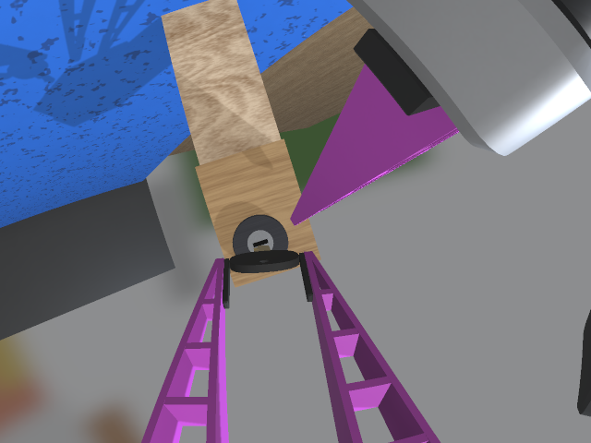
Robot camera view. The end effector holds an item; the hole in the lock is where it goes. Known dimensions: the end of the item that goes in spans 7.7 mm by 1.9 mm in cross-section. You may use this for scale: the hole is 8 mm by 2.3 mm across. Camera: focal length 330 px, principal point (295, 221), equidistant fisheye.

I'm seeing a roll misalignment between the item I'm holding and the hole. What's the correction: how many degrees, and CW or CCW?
14° CCW
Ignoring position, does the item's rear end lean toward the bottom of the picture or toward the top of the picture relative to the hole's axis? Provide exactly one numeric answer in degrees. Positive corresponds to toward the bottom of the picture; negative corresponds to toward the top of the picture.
0
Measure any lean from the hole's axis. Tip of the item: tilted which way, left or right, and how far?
2° to the left
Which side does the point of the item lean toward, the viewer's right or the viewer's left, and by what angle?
The viewer's left, 2°
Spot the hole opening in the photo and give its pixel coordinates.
(260, 243)
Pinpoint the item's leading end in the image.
(261, 247)
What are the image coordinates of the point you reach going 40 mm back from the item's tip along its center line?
(265, 265)
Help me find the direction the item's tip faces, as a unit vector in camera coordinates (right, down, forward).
[-0.14, -0.09, 0.99]
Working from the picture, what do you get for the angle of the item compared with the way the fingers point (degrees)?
31°
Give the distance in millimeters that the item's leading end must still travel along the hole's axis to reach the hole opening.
Can't tell exactly when looking along the axis: about 0 to 18 mm. A side view would settle it.
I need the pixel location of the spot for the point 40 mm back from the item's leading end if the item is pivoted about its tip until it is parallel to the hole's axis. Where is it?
(261, 265)
